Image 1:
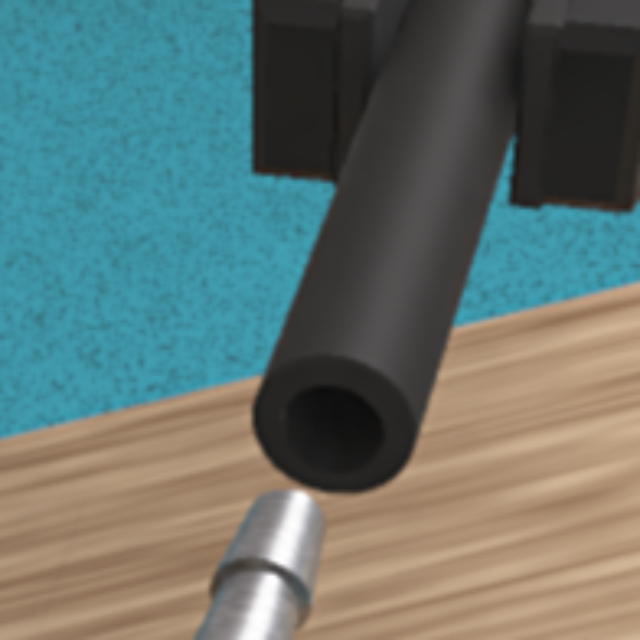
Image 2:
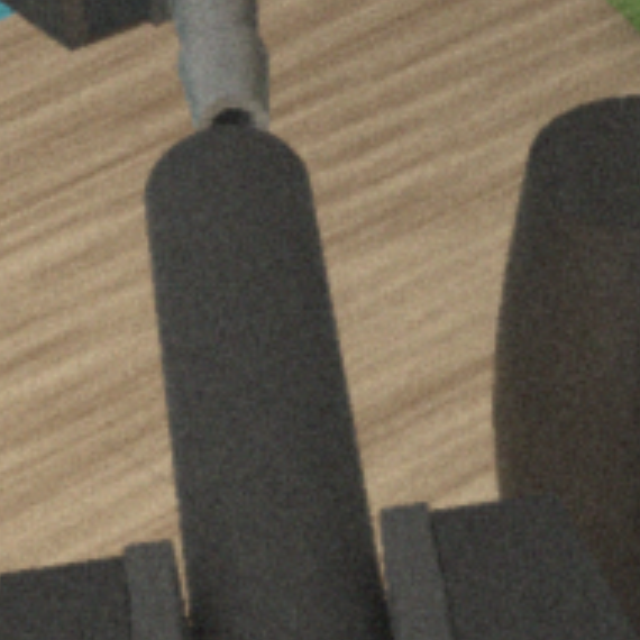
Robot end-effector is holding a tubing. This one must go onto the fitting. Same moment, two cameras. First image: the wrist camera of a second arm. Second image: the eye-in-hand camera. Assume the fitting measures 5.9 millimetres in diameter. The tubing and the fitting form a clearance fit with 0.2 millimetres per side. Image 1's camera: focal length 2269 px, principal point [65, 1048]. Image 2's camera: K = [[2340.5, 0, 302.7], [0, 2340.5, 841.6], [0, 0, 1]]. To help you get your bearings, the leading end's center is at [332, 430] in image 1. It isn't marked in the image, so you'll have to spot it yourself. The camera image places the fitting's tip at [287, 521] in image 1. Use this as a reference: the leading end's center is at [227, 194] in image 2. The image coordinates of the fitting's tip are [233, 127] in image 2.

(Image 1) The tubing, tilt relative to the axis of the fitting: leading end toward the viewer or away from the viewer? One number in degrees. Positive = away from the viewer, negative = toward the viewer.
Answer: 0
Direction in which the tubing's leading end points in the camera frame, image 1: [-0.28, 0.77, -0.57]
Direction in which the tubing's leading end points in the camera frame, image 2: [-0.11, -0.79, 0.61]
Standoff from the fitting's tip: 7.7 mm

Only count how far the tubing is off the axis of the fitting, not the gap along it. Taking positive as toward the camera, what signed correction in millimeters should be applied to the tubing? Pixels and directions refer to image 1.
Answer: -1.1 mm
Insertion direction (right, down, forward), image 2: [-0.11, -0.79, 0.61]
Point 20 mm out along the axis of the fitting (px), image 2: [265, 338]
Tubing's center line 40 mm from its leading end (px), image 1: [455, 78]
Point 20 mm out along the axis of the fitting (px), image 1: [359, 319]
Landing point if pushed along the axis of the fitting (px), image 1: [303, 511]
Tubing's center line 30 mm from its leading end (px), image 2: [279, 549]

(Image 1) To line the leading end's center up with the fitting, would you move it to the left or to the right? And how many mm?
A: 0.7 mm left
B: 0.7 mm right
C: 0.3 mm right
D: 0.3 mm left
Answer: A

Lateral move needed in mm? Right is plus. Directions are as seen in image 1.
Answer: -0.7 mm
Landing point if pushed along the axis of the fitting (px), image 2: [216, 117]
